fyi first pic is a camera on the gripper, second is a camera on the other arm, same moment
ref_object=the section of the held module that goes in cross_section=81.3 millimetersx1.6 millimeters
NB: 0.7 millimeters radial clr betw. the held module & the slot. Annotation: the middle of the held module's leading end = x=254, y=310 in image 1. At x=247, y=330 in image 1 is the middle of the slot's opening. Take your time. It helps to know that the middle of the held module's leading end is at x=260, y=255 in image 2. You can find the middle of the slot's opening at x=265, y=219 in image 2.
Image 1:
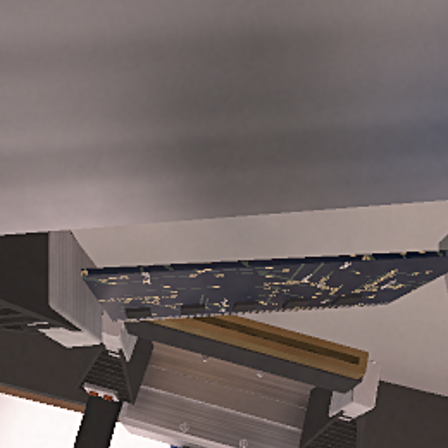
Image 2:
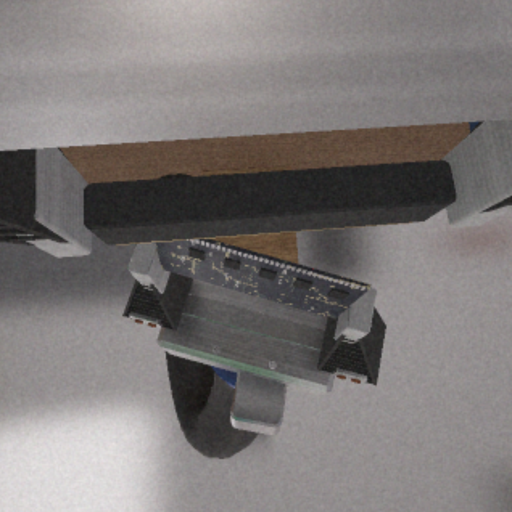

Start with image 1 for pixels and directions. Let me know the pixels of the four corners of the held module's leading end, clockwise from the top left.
x=119, y=316, x=379, y=300, x=380, y=305, x=120, y=322

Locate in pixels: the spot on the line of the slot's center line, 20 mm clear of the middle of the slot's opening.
x=254, y=310

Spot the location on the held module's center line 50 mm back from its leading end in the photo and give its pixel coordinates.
x=290, y=262

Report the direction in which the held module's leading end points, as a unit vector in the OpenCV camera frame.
[-0.12, 0.20, 0.97]

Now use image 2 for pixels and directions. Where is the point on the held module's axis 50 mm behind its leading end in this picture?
x=248, y=292

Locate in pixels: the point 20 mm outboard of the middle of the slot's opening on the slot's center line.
x=261, y=234

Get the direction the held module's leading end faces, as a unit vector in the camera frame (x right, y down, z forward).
[0.09, -0.40, -0.91]

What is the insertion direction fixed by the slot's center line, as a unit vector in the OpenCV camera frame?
[0.04, -0.25, -0.97]

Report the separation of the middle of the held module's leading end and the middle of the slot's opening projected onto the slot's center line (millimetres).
31.7 mm

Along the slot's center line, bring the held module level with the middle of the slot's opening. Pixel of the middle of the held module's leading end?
x=267, y=235

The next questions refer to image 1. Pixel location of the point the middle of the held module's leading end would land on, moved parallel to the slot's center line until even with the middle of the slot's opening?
x=243, y=342

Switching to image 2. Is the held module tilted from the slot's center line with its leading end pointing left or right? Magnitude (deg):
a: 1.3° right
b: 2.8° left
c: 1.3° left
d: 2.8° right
d

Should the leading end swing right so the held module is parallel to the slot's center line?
No

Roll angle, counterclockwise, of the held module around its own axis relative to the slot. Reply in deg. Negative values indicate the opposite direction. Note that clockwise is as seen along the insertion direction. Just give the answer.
20.6

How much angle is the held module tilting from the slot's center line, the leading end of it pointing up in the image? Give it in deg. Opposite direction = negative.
9.1

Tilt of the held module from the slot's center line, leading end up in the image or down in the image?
Up

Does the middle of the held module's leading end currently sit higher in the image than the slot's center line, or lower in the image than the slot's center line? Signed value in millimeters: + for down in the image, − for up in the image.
4.8

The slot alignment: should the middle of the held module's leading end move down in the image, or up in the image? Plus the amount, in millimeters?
Up, 4.8 mm

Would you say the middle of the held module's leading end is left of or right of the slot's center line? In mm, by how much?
Right, 0.5 mm
